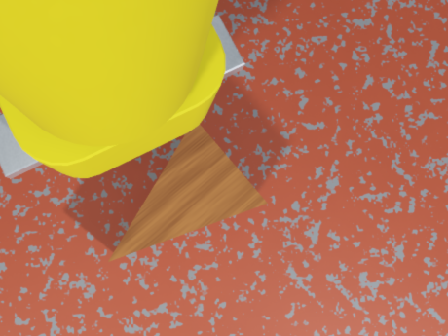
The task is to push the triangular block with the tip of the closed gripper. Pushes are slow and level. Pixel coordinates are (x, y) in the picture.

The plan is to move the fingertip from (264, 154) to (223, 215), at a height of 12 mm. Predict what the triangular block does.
It slides, and turns clockwise by about 35° (seen from above).
